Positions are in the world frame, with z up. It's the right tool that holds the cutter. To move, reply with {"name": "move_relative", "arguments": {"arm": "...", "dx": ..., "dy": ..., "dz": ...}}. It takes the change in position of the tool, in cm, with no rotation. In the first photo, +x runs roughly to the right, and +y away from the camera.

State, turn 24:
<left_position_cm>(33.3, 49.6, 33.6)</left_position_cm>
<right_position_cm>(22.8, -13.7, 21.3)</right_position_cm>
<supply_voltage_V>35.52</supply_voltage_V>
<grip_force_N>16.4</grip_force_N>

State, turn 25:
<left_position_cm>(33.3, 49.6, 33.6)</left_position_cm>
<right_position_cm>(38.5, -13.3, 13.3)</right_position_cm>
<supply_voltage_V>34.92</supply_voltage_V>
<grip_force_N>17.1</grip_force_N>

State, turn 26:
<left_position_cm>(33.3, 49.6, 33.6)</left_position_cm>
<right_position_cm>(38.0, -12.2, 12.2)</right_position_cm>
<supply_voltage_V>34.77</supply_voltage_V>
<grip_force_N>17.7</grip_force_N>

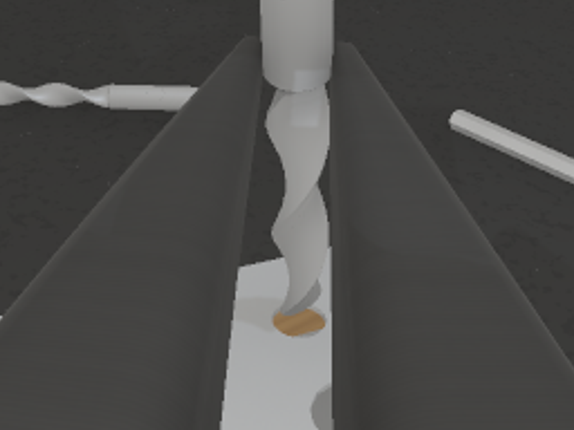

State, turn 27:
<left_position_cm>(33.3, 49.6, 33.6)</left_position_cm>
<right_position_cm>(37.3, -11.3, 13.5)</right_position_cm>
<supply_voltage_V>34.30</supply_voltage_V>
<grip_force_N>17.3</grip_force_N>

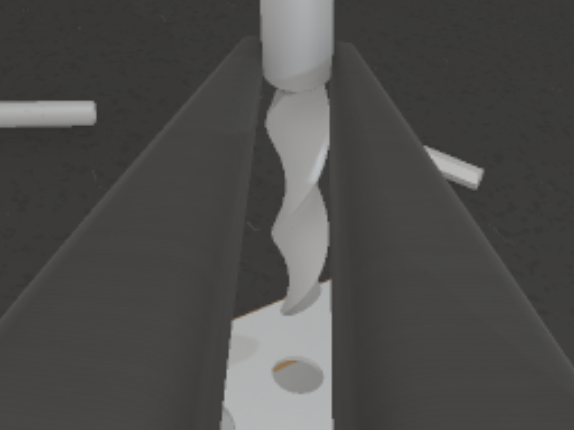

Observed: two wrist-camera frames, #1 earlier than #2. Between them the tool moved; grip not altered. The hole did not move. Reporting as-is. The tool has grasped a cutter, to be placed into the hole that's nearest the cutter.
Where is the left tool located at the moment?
(33.3, 49.6, 33.6)

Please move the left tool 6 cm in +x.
{"name": "move_relative", "arguments": {"arm": "left", "dx": 6.0, "dy": 0.0, "dz": 0.0}}
